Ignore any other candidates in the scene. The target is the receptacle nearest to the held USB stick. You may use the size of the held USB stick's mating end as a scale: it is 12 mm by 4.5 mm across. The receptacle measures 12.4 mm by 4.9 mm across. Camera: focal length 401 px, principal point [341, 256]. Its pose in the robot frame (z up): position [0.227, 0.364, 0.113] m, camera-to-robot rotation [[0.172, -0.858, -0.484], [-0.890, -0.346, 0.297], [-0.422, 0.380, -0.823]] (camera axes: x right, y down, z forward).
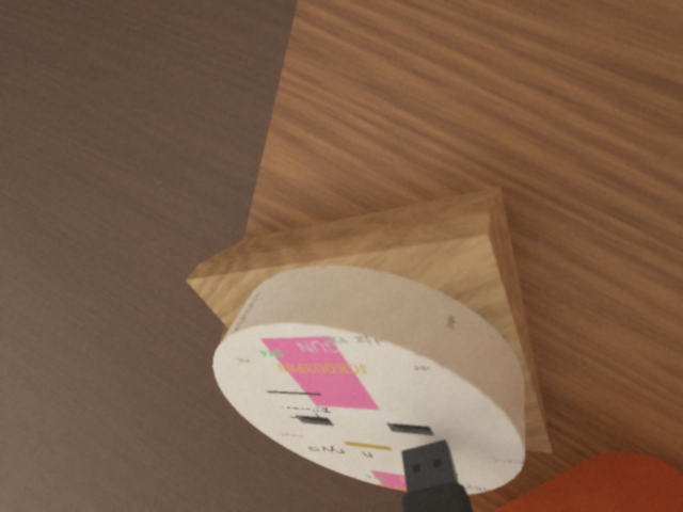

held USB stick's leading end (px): [425, 449]
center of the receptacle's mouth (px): [410, 429]
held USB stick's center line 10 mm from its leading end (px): [433, 488]
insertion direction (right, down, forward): [0.30, -0.66, 0.69]
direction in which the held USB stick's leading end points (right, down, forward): [0.00, -0.51, 0.86]
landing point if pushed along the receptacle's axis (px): [427, 435]
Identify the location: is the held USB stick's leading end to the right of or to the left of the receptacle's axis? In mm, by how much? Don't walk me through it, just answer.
right, 4.8 mm
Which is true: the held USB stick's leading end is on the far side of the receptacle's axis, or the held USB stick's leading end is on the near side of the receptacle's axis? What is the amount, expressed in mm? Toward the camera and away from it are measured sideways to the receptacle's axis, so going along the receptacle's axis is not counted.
far side, 0.7 mm
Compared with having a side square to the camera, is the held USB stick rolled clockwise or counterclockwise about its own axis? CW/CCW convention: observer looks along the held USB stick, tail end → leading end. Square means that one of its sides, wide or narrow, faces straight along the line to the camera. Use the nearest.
counterclockwise
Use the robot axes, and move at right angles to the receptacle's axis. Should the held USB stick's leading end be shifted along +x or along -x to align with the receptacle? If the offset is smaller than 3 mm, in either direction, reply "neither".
neither
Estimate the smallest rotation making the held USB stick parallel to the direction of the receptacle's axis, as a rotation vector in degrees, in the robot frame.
[-15, -14, -7]
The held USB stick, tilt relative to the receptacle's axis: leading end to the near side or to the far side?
far side
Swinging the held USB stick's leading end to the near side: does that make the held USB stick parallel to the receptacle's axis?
yes
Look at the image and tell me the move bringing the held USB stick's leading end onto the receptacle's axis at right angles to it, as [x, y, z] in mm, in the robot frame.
[-0.1, 4.7, 0.8]
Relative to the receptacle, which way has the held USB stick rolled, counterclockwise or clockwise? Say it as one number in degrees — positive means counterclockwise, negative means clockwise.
0
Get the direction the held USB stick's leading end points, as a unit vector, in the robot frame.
[0.02, 0.43, -0.90]
